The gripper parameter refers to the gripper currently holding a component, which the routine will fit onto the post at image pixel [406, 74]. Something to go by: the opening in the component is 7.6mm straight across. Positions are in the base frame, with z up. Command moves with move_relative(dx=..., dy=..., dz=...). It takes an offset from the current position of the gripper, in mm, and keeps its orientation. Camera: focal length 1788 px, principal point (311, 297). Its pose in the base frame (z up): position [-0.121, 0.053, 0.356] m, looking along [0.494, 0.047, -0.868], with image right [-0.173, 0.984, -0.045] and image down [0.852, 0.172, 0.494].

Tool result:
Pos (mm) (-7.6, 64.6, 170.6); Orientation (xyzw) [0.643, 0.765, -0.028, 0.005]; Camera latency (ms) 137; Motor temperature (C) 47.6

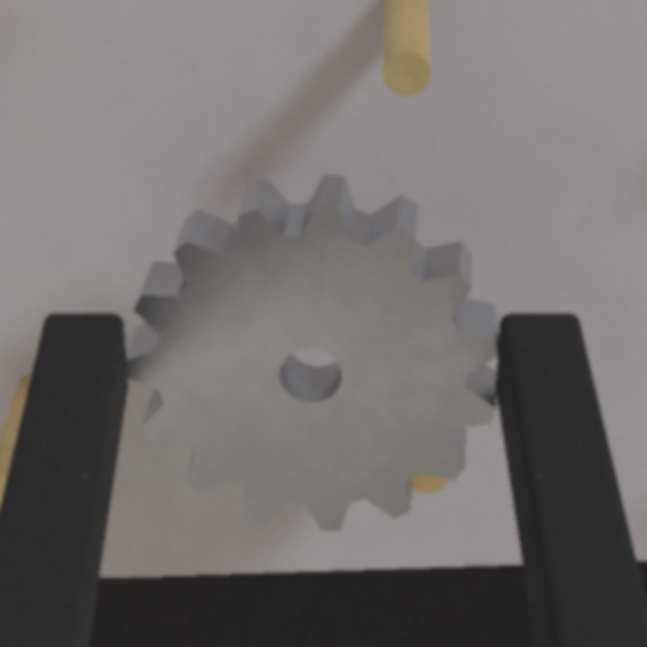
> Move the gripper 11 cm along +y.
move_relative(dx=0.0, dy=110.0, dz=0.0)
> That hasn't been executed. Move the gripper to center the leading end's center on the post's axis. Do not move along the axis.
move_relative(dx=-35.5, dy=4.3, dz=0.0)
